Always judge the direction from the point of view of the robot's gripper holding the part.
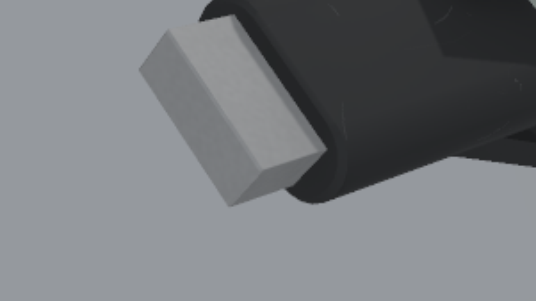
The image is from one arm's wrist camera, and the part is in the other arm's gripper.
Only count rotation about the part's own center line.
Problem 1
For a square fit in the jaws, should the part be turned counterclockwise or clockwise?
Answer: Clockwise
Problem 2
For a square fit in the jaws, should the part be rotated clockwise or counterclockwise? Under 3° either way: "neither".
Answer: Clockwise
